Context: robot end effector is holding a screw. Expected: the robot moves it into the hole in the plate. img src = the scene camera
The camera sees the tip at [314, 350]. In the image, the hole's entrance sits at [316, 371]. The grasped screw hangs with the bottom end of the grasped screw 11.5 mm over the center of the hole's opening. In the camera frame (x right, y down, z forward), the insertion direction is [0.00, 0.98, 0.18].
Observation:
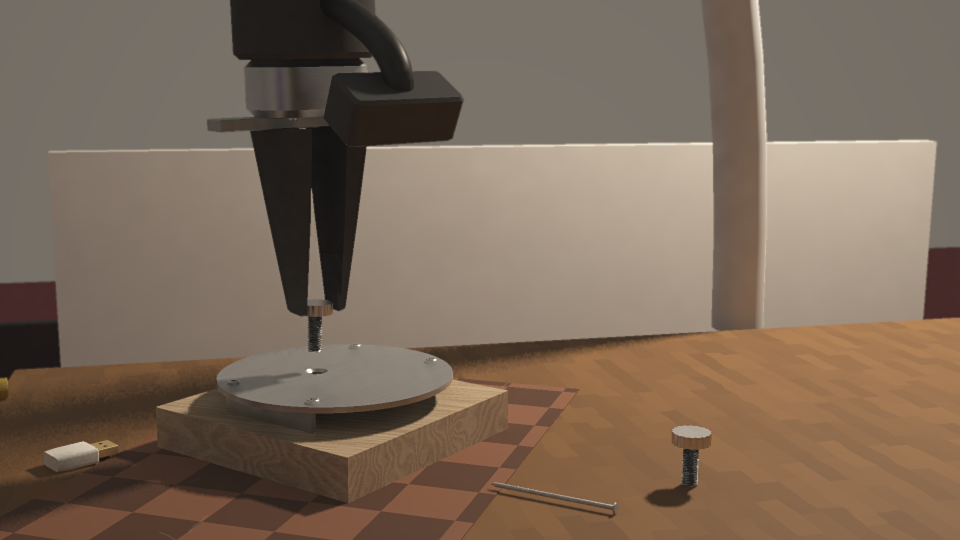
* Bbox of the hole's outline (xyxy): [308, 369, 324, 373]
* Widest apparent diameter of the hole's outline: 16 px
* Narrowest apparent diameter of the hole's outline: 4 px
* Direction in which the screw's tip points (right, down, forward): [-0.03, 0.99, 0.16]
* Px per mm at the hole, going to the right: 1.9
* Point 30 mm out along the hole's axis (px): [315, 317]
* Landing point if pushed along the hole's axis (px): [315, 371]
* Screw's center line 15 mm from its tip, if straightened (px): [314, 323]
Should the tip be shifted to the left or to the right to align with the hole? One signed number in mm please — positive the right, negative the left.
1
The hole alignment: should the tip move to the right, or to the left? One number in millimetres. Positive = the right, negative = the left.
1
